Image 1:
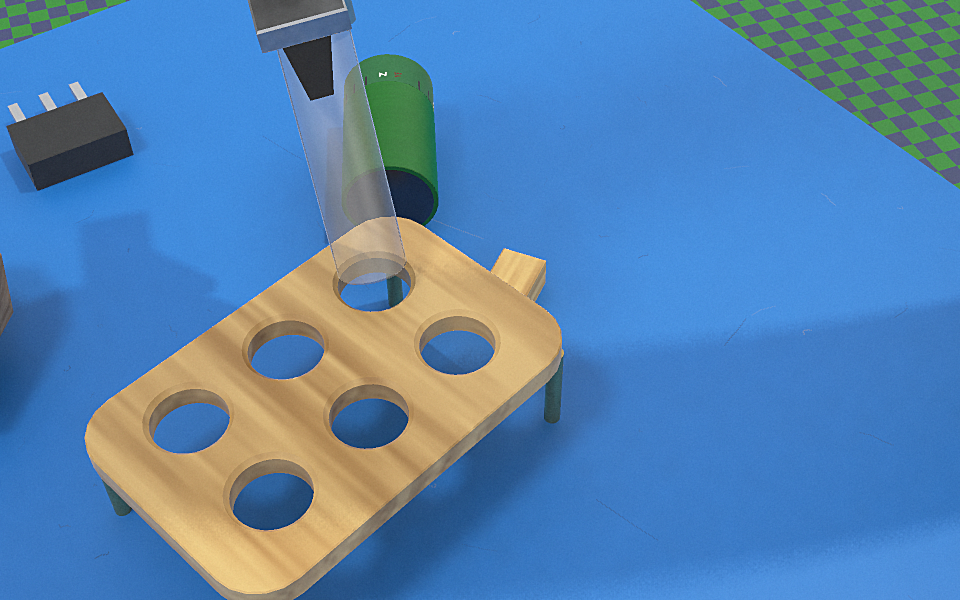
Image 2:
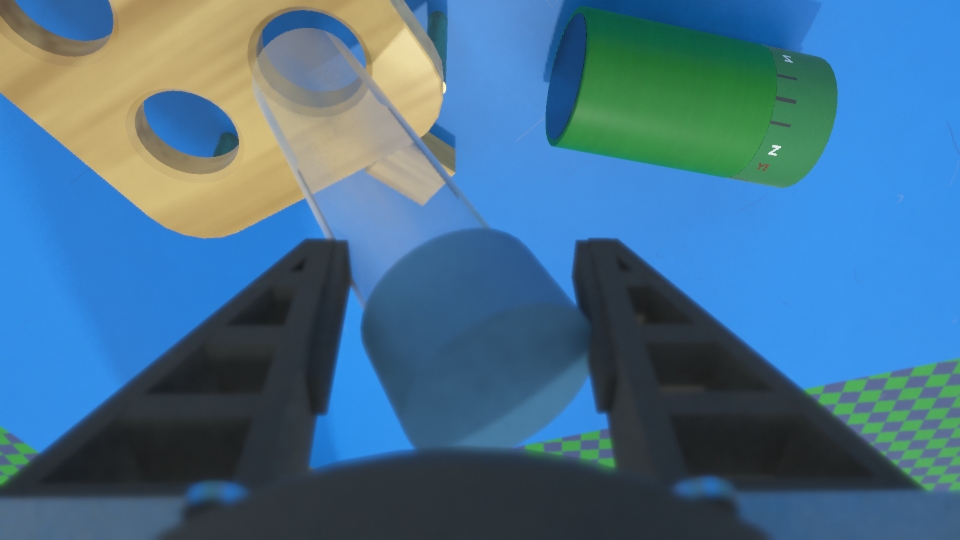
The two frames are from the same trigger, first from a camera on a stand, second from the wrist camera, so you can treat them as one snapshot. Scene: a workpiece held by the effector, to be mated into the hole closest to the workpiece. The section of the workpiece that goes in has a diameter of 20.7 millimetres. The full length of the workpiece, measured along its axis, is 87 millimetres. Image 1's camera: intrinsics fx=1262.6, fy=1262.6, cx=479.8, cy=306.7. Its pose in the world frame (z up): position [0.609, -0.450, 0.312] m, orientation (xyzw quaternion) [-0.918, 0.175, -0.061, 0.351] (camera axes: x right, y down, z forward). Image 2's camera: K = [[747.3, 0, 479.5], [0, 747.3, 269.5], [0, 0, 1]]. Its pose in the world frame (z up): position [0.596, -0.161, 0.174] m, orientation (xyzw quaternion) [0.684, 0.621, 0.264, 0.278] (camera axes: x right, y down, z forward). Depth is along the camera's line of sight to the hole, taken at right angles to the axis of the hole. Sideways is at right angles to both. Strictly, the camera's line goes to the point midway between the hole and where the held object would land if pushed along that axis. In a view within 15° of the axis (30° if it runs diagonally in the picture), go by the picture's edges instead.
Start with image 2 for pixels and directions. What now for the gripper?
Tilt the workpiece's back end 21° left and 14° to the far side, pivoting on its tip. Then slide it straight in.
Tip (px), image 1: (373, 270)
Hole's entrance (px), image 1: (374, 281)
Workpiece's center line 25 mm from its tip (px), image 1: (352, 192)
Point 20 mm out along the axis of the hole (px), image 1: (368, 233)
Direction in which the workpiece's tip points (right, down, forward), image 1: [0.19, 0.88, 0.43]
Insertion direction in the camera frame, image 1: [0.01, 0.67, 0.75]
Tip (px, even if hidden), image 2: (304, 78)
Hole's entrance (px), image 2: (310, 65)
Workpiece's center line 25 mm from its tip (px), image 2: (342, 137)
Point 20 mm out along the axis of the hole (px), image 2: (294, 121)
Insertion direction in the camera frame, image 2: [-0.02, -0.71, 0.71]
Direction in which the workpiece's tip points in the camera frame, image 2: [-0.43, -0.59, 0.69]
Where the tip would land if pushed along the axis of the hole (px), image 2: (308, 65)
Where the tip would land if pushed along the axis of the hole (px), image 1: (374, 282)
